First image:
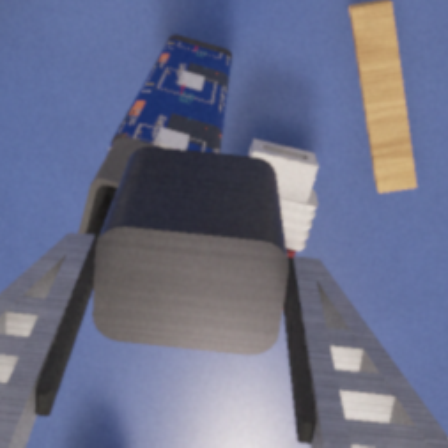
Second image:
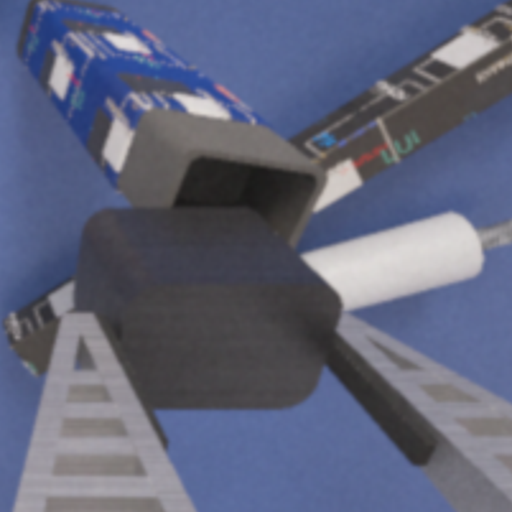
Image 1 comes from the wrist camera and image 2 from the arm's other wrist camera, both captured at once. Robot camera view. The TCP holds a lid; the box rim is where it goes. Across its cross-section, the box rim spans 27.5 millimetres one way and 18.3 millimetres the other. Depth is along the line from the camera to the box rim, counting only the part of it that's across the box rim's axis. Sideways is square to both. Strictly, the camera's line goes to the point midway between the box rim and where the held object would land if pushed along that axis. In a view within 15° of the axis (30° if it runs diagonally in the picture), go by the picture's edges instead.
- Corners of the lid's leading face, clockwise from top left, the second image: (84, 206), (267, 206), (238, 317), (68, 317)
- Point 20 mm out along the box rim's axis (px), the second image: (293, 260)
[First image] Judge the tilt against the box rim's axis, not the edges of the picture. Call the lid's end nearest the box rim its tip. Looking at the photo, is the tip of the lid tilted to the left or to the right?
To the left.
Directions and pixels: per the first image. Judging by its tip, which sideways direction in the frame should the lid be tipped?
Right
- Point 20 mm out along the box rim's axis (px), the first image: (122, 289)
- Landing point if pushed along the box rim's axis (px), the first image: (200, 193)
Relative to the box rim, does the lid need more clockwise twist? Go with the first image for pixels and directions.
Yes.
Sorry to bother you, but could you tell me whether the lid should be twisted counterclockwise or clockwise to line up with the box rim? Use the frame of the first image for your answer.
Clockwise
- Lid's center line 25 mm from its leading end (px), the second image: (216, 338)
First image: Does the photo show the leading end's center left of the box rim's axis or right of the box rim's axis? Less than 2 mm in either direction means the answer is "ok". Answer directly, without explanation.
Right
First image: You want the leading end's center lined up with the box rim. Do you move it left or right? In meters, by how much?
Left, 0.011 m
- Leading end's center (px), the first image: (199, 198)
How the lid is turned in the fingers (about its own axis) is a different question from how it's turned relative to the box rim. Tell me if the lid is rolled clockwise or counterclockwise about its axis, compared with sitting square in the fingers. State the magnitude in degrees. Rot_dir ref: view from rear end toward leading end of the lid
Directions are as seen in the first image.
0°
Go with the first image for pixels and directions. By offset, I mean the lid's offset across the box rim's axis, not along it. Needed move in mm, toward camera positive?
-12 mm
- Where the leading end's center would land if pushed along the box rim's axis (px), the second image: (160, 258)
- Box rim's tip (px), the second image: (239, 206)
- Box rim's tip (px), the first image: (142, 228)
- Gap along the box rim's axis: 0.002 m
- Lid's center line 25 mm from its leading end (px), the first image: (190, 279)
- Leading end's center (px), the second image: (164, 264)
